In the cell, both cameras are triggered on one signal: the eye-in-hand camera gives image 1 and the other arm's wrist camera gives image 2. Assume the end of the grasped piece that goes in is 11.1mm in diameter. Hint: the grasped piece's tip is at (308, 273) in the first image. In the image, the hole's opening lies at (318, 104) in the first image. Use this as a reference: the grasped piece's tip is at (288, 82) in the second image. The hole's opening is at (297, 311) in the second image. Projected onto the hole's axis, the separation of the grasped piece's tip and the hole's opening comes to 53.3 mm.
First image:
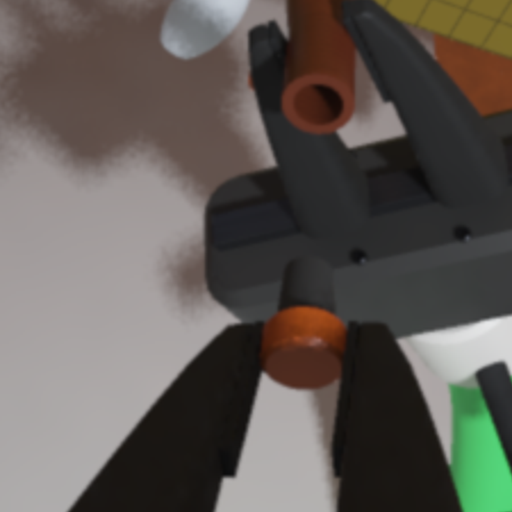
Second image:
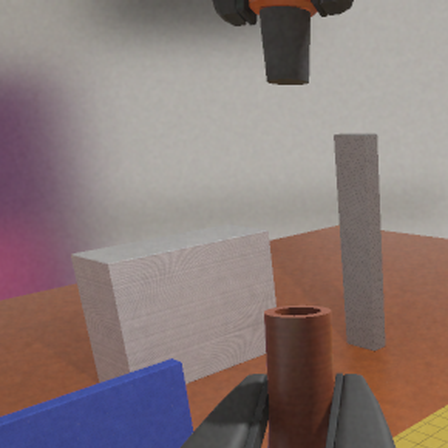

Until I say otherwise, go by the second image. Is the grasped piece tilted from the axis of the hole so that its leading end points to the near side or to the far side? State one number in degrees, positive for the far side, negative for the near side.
0
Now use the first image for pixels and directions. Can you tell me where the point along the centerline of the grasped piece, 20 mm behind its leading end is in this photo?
(304, 354)
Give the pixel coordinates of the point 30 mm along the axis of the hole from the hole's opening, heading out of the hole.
(313, 192)
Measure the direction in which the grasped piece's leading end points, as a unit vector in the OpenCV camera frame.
[-0.03, -0.76, 0.65]
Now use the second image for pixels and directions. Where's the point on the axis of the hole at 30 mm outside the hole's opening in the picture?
(292, 187)
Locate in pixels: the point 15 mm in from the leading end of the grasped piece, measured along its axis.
(284, 9)
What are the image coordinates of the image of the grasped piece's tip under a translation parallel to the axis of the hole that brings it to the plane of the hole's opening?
(297, 311)
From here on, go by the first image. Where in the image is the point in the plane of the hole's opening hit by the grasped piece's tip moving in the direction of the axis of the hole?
(318, 104)
